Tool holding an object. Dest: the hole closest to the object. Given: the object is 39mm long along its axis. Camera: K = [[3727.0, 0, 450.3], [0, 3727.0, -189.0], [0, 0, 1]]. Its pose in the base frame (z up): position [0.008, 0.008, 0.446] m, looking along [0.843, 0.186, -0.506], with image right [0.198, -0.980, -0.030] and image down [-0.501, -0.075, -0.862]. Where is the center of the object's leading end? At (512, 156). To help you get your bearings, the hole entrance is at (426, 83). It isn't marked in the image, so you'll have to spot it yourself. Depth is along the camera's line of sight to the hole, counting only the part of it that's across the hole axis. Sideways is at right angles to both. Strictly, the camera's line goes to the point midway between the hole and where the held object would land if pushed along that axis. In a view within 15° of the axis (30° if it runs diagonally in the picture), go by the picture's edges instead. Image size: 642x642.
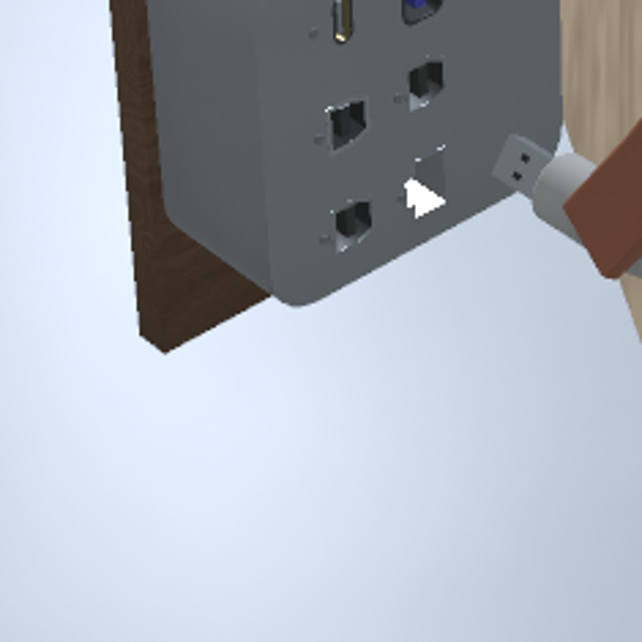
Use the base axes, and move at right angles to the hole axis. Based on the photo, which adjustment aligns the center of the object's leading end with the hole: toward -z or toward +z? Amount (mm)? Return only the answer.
2 mm +z
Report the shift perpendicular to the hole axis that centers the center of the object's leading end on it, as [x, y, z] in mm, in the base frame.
[1.3, -1.0, 2.3]
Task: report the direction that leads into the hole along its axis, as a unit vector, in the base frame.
[0.61, 0.79, 0.00]
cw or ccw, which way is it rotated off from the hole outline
cw
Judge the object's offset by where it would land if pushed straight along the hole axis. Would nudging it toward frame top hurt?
No
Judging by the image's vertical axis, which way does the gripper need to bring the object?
Up
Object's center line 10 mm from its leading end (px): (550, 180)
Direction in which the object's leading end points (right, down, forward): [-0.66, -0.36, 0.66]
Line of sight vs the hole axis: 50°
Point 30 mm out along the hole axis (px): (536, 152)
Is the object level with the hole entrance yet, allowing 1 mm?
No
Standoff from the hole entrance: 25 mm
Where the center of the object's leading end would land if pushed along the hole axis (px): (419, 97)
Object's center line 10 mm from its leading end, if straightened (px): (550, 180)
